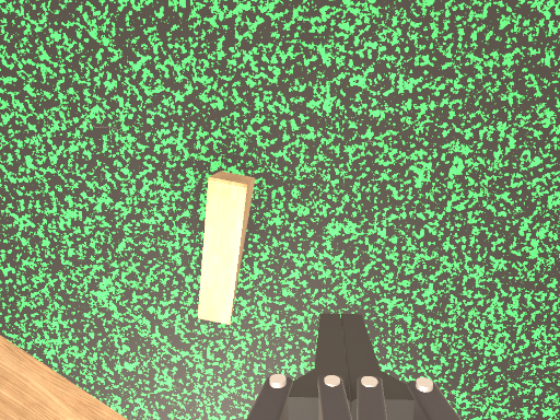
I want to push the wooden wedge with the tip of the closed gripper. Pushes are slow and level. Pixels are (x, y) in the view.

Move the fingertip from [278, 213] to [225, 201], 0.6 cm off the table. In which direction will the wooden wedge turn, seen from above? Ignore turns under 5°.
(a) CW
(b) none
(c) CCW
c
